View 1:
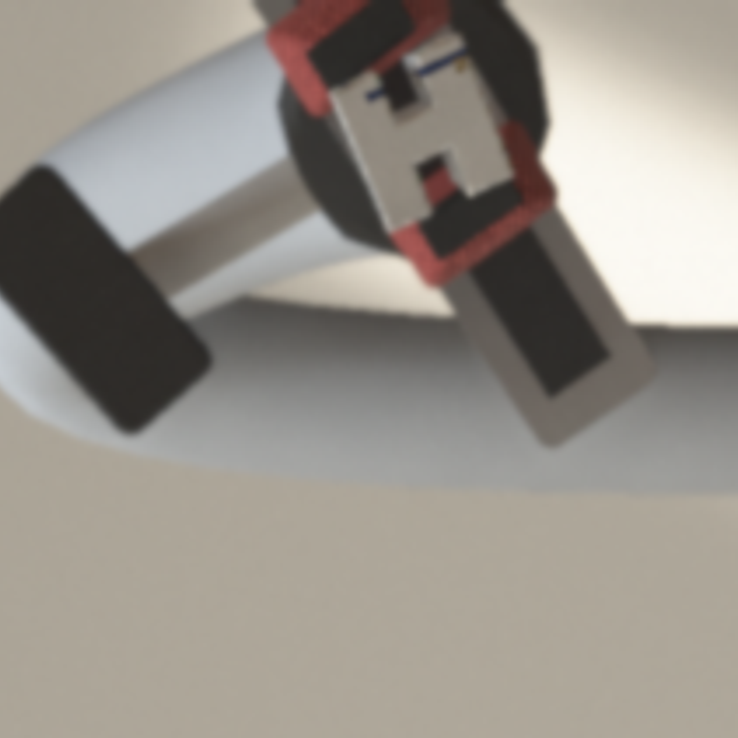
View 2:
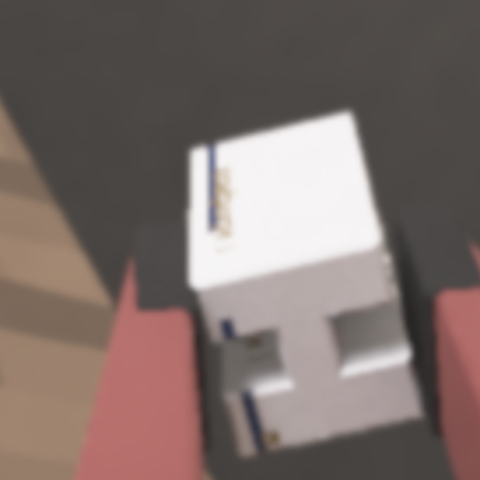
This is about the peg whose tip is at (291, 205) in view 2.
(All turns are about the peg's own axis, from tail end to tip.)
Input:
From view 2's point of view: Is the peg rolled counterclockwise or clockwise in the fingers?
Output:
counterclockwise

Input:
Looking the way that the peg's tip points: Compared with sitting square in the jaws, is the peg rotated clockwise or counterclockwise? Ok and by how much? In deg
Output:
counterclockwise, 11°

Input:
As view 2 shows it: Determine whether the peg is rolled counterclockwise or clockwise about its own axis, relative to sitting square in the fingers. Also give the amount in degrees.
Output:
counterclockwise, 11°

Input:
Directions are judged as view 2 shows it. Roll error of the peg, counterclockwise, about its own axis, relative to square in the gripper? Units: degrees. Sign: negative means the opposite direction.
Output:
+11
